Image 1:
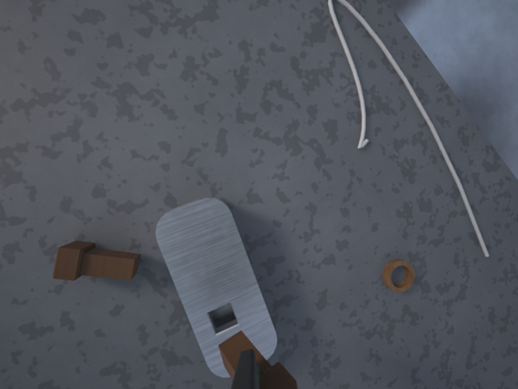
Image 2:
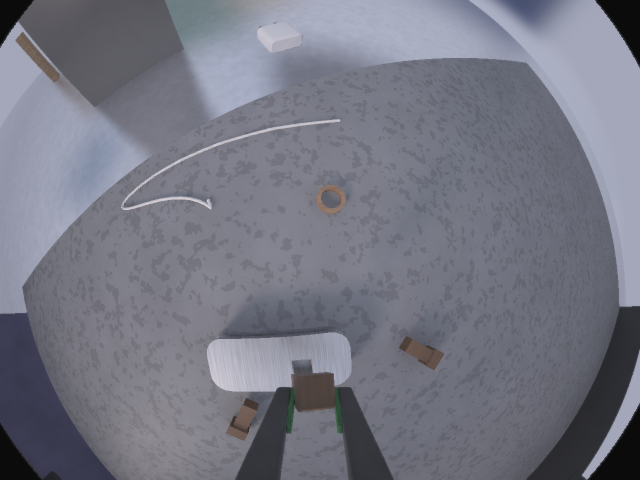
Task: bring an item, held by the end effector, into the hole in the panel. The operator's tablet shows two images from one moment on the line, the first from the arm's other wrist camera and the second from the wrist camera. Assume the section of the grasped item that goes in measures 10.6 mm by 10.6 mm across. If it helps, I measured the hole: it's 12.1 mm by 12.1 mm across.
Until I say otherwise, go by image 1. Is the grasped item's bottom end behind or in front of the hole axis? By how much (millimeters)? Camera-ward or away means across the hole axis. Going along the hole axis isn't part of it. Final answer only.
In front, 1.9 mm
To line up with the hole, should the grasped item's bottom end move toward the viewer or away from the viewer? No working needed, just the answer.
Away
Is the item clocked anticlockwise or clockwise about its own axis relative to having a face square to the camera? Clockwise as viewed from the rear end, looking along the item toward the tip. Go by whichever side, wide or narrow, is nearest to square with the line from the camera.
Clockwise
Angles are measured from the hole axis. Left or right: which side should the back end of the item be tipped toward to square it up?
Left
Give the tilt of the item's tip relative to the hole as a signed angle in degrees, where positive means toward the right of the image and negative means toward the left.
-20.9°
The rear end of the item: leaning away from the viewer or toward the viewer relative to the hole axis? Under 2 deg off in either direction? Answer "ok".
Away
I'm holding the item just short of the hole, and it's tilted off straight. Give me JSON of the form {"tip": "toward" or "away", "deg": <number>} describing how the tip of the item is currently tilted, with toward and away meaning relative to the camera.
{"tip": "toward", "deg": 5.8}
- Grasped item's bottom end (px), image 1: (232, 348)
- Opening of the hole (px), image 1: (223, 319)
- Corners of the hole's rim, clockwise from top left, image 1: (207, 313), (230, 303), (238, 324), (216, 334)
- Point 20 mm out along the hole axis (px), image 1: (225, 343)
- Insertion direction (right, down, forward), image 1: [-0.18, -0.03, 0.98]
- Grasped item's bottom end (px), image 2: (301, 383)
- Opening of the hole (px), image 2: (302, 368)
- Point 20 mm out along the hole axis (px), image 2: (303, 382)
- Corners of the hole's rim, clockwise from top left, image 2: (292, 361), (311, 359), (313, 376), (294, 377)
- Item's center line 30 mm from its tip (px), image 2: (314, 391)
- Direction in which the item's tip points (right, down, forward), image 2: [-0.22, 0.49, 0.84]
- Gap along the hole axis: 27.0 mm
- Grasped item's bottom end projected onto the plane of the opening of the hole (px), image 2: (300, 364)
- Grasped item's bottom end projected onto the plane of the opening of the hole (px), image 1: (228, 314)
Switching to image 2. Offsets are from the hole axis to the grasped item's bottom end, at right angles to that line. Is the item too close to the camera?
Yes.
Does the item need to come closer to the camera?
No.
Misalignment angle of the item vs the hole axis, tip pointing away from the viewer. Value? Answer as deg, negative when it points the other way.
+19.5
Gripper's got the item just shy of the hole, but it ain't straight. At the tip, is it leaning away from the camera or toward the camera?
Away
